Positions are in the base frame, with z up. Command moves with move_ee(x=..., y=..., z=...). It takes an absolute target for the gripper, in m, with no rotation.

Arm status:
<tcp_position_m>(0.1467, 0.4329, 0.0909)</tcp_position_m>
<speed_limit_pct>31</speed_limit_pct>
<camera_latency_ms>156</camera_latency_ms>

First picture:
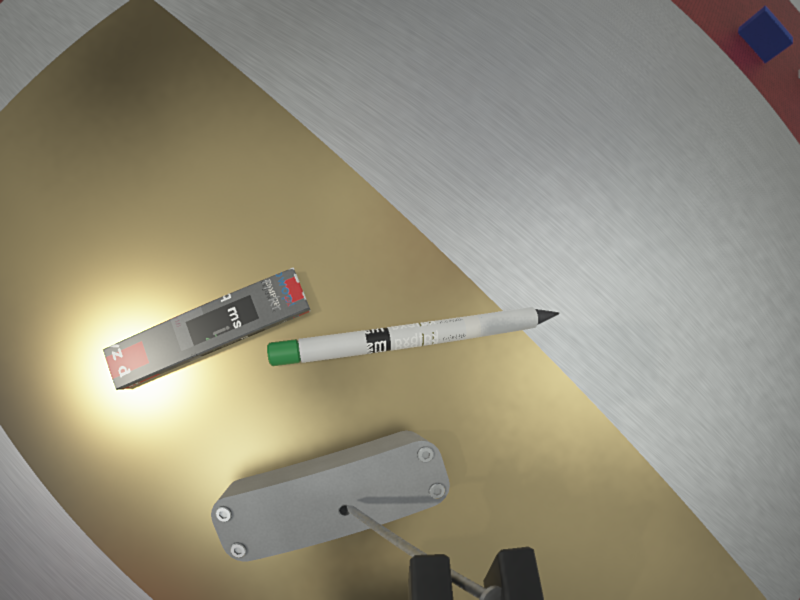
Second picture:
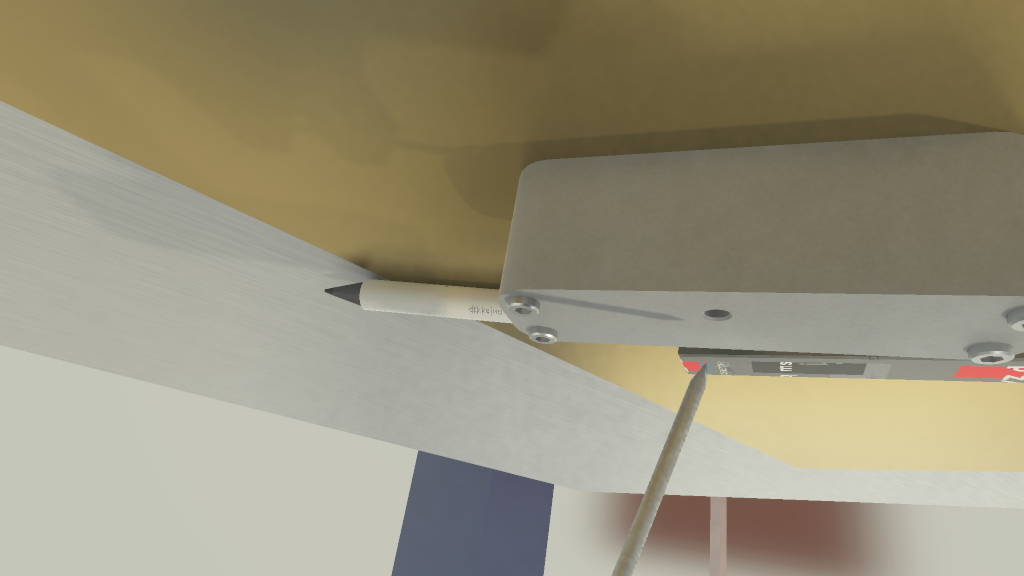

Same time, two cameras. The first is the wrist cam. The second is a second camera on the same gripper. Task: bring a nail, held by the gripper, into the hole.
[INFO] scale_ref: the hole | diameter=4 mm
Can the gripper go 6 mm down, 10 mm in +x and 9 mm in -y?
move_ee(x=0.1567, y=0.4239, z=0.0849)
